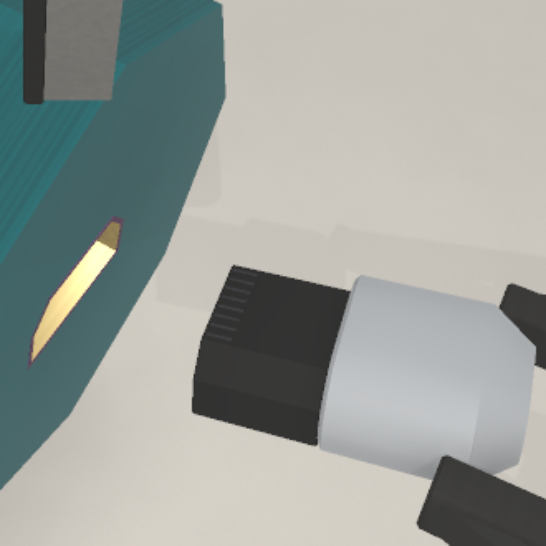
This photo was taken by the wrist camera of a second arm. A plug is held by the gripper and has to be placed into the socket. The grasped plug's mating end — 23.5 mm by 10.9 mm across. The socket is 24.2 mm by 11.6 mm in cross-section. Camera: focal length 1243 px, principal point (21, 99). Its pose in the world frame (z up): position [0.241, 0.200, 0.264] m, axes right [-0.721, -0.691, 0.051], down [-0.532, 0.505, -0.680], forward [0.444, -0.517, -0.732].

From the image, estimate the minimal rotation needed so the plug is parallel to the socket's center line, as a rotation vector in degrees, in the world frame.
[2, -11, -11]
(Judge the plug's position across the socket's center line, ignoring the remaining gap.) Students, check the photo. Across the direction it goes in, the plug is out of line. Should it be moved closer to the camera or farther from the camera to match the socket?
Closer
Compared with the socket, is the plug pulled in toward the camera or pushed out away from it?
Pushed out
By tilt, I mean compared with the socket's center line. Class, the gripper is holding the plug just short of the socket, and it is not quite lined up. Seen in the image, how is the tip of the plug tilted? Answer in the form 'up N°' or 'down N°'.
down 15°
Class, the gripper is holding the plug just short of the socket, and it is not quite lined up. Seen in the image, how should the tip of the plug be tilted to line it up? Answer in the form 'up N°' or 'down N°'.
up 15°
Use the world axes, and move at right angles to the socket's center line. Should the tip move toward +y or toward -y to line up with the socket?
+y
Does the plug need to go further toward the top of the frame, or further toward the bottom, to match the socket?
Further toward the bottom
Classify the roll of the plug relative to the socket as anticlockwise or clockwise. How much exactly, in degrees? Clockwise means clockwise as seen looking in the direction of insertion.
Clockwise, 10 degrees
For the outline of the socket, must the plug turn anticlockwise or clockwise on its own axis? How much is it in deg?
Anticlockwise, 10 degrees
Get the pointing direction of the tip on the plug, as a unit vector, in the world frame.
[0.91, 0.37, -0.19]
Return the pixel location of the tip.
(215, 328)
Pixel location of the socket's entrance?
(78, 282)
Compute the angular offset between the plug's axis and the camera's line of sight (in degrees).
80 degrees
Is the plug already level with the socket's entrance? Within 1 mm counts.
No
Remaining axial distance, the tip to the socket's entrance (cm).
2.0 cm
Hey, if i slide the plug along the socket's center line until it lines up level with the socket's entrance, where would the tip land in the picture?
(94, 261)
